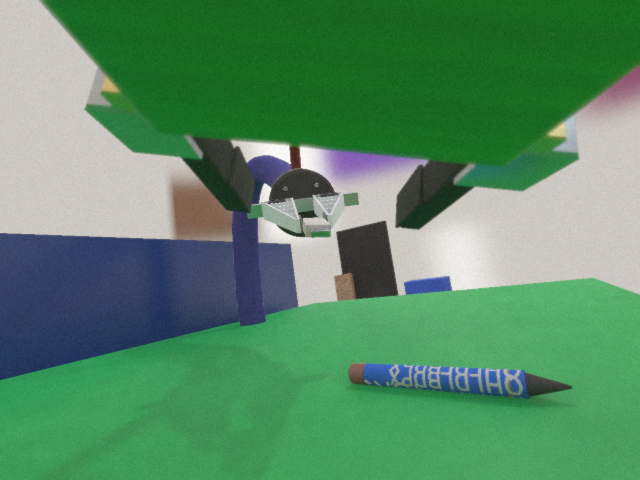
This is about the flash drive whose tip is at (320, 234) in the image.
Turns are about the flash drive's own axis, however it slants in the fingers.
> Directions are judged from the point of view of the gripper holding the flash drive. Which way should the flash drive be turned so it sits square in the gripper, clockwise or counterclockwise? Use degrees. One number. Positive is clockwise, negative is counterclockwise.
6.5

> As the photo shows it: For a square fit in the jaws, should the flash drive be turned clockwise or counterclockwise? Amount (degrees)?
counterclockwise, 6.5°

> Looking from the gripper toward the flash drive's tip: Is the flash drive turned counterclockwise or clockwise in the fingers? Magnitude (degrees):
counterclockwise, 6.5°

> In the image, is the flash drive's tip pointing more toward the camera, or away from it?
toward
